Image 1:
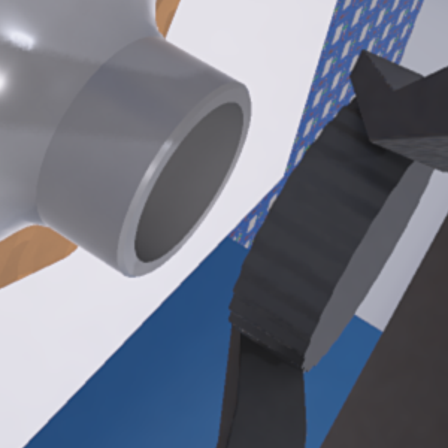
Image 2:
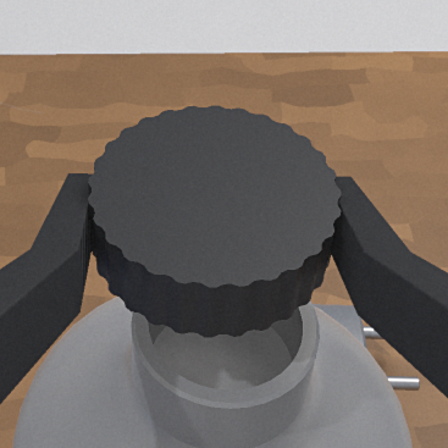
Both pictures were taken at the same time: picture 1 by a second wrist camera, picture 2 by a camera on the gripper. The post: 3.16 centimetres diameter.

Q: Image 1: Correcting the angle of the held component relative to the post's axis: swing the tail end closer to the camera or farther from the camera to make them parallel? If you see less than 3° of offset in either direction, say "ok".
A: ok
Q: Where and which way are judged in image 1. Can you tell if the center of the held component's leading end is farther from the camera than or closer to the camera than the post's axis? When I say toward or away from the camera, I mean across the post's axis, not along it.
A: Farther
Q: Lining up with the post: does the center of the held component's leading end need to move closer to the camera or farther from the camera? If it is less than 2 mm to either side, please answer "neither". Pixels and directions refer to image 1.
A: Closer
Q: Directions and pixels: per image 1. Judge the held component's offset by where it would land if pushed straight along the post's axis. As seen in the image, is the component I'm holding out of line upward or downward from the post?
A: upward
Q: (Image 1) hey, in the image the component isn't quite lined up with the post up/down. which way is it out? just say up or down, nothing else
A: up
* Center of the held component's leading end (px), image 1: [304, 210]
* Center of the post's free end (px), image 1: [191, 183]
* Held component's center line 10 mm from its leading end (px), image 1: [365, 247]
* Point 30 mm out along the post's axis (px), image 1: [375, 294]
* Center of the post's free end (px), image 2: [225, 321]
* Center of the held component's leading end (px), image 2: [210, 237]
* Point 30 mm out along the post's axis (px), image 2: [238, 197]
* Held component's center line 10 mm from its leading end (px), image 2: [213, 193]
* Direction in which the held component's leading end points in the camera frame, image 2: [-0.02, 0.73, 0.69]
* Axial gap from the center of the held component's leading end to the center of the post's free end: 15 mm
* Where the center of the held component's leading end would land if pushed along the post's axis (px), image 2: [206, 295]
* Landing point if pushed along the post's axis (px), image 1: [216, 158]
